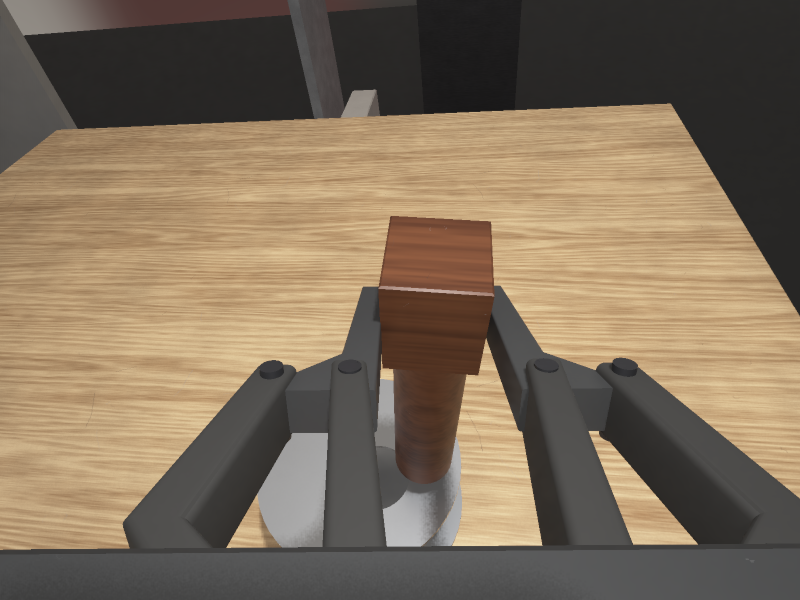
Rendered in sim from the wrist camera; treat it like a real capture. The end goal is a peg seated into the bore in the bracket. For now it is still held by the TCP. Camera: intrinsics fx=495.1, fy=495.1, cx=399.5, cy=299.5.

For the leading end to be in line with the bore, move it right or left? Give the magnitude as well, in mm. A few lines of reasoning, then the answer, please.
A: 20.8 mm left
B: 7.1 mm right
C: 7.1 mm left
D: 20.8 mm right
Leading end at [423, 458], bore at [376, 476]
Gap along the axis ≈ 10.0 mm
Pushed straight in, it lands at [424, 469]
Its miss has a component of 49.0 px right
Scale that way ≈ 2.36 px/mm
Offset = 49.0 / 2.36 = 20.8 mm
Answer: A
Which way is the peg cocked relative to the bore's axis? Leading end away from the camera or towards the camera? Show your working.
If it were straight, the peg would be seen about 28° from end-on
It's seen about 24° from end-on
Its rear end leans 28 - 24 = 4° towards the camera, so its leading end points away from the camera
Answer: away
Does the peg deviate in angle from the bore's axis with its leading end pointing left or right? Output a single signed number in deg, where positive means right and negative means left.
-5
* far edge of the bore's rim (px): [371, 446]
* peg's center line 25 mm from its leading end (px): [425, 429]
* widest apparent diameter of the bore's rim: 68 px
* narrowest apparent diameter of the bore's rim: 62 px
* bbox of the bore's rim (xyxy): [343, 446, 409, 510]
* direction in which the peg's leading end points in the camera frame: [0.00, 0.67, 0.75]
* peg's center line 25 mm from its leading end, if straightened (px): [419, 426]
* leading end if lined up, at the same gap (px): [373, 465]
